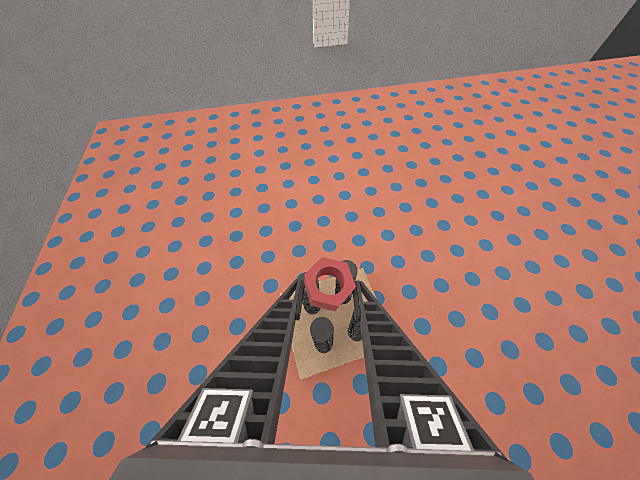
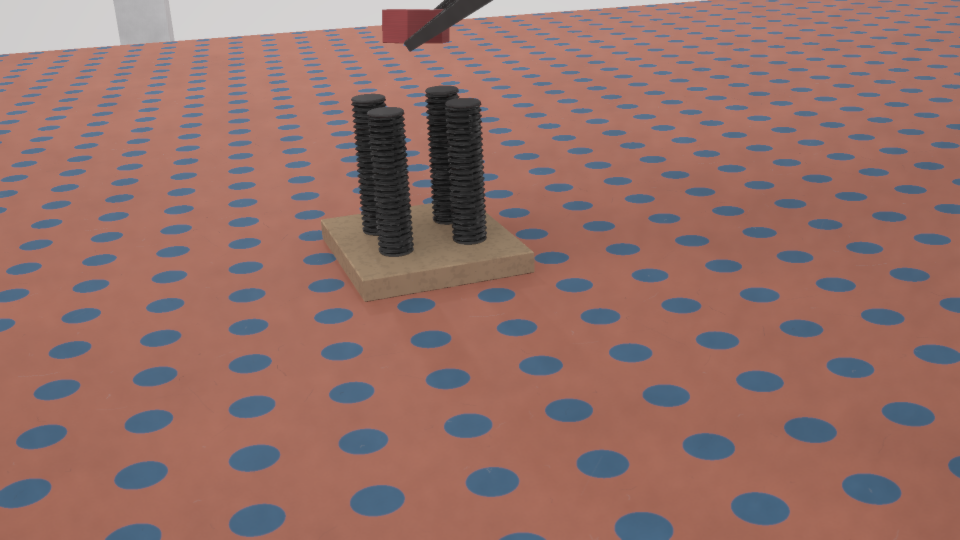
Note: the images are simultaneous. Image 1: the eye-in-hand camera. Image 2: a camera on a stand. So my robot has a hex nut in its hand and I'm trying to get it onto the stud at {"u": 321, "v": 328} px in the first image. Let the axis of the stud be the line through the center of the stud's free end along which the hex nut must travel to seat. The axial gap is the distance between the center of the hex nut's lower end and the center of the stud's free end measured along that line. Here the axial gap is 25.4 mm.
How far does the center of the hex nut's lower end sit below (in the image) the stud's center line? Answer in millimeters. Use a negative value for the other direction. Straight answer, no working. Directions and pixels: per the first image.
-18.5
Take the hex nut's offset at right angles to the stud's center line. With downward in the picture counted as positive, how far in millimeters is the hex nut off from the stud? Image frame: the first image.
-18.5 mm
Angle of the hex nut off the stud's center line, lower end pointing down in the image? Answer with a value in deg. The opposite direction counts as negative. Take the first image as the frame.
-3
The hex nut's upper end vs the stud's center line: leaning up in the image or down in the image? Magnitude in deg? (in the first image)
3° down
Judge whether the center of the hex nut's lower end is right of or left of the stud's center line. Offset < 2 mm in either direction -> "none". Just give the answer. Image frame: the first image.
Right
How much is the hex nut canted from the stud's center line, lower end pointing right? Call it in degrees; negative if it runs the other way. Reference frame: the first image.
-7
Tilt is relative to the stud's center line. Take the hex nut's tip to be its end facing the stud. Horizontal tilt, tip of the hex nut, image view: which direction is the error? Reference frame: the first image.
Left
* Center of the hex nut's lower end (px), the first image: [327, 287]
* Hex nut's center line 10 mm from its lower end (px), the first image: [329, 282]
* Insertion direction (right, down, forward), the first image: [0.01, 0.51, 0.86]
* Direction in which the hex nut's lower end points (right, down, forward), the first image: [-0.11, 0.47, 0.88]
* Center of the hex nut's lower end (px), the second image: [416, 42]
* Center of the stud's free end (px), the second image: [463, 101]
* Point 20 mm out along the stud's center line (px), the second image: [460, 54]
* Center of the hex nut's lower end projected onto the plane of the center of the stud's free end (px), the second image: [420, 101]
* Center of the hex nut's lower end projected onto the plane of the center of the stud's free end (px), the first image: [327, 300]
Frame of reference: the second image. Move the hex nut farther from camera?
No
